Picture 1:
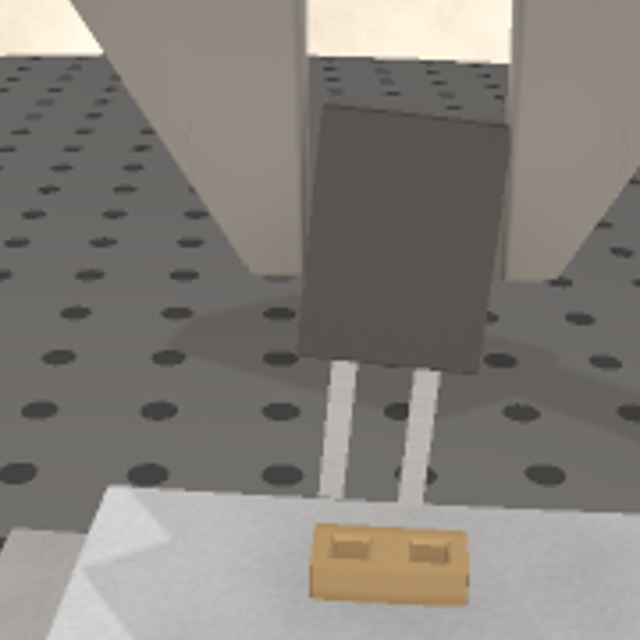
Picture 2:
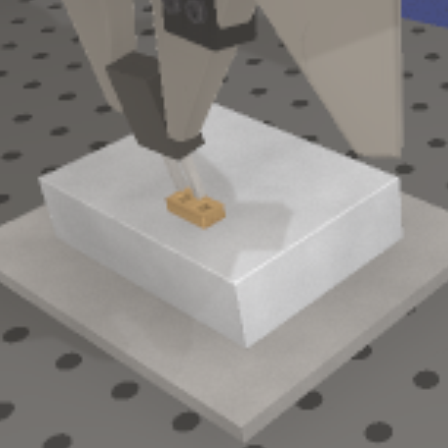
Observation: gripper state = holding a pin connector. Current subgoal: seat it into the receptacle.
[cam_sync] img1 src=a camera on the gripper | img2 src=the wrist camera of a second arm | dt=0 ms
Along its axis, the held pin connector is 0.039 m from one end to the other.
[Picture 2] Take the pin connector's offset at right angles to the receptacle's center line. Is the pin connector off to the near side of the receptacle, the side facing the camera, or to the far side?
near
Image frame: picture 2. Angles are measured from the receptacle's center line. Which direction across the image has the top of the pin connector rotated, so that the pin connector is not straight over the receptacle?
Left
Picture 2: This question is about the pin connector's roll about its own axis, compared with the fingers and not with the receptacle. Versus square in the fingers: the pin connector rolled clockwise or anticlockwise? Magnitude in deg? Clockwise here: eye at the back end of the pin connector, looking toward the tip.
1° anticlockwise
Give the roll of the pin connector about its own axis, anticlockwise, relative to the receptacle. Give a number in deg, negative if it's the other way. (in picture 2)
0
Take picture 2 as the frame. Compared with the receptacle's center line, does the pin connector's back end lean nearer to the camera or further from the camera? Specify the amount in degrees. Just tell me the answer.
2° nearer
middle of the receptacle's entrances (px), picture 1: (390, 548)
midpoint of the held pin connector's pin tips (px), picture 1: (370, 497)
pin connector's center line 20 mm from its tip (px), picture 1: (393, 307)
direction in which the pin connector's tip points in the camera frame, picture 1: [-0.12, 0.94, 0.33]
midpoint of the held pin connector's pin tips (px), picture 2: (191, 191)
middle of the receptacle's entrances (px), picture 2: (194, 201)
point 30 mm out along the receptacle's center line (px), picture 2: (174, 103)
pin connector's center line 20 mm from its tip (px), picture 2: (165, 130)
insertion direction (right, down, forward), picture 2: [0.01, 0.81, 0.59]
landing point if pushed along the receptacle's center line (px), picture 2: (194, 207)
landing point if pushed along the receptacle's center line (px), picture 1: (368, 537)
